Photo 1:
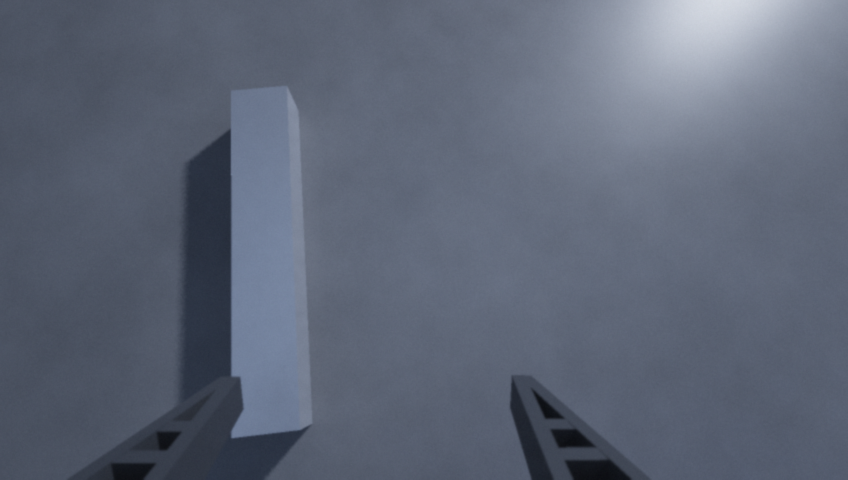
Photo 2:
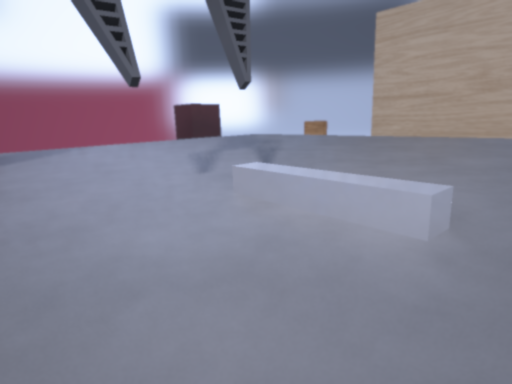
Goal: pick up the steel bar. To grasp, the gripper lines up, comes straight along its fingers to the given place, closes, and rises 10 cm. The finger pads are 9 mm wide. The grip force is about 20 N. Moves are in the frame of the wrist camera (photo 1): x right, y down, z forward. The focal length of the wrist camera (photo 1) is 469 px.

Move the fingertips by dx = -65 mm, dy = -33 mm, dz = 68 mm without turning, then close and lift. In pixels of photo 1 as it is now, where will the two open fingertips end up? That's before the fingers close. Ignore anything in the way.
(145, 253) and (315, 253)

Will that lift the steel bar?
Yes

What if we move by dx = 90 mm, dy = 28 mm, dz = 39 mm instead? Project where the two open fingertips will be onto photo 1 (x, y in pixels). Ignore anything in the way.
(558, 439) and (758, 437)

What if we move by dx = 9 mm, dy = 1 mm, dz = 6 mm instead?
(285, 387) and (540, 386)
